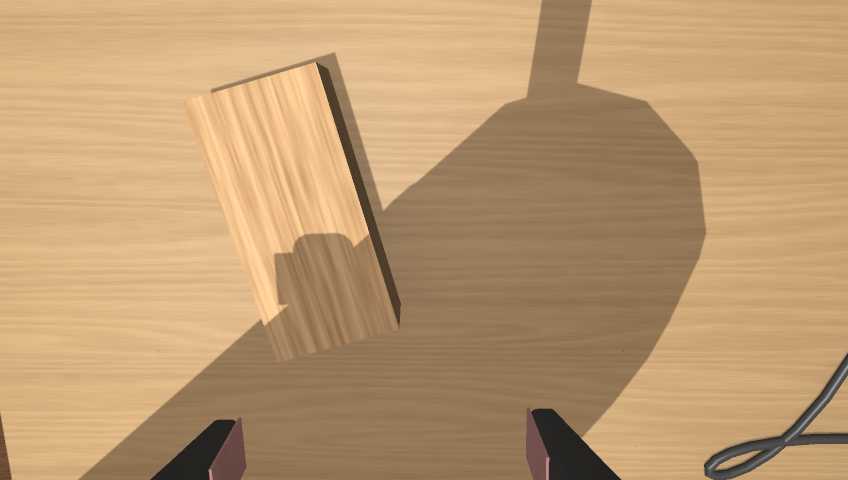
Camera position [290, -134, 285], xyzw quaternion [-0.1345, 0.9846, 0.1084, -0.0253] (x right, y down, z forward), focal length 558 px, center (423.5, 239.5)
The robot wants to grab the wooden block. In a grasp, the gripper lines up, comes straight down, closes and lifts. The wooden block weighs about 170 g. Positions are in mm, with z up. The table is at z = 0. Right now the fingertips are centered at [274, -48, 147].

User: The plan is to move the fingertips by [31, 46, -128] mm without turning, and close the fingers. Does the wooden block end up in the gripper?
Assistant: No

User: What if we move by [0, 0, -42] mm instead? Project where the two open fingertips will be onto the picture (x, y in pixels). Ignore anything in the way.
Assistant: [279, 372] and [502, 365]

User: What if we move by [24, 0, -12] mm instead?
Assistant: [175, 399] and [441, 390]

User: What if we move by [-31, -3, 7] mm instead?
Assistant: [353, 474] and [645, 463]

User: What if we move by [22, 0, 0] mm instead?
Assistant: [163, 423] and [449, 413]

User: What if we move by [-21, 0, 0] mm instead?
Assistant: [318, 459] and [596, 449]
